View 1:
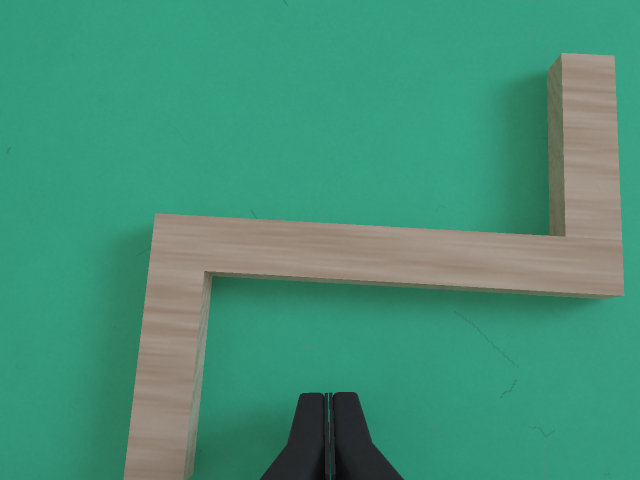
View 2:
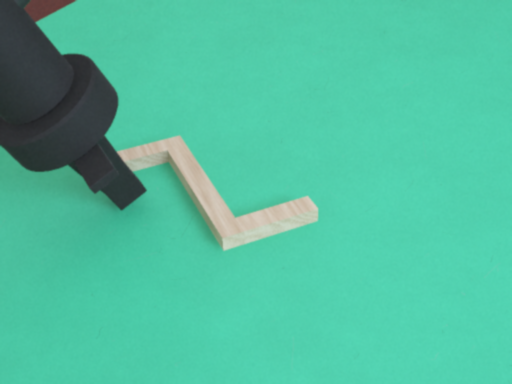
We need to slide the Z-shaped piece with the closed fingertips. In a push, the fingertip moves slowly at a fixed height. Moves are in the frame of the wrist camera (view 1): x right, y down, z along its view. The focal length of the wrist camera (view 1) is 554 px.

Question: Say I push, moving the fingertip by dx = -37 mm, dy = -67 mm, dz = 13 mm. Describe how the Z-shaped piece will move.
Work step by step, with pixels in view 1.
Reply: The push goes from (329, 431) to (192, 171).
In view 1, it goes mostly up.
The center of mass is at (383, 256).
The push's line passes left of the center of mass.
Pushing up, left of the center of mass, turns it clockwise.
Answer: It slides, and turns clockwise by about 25° (seen from above).
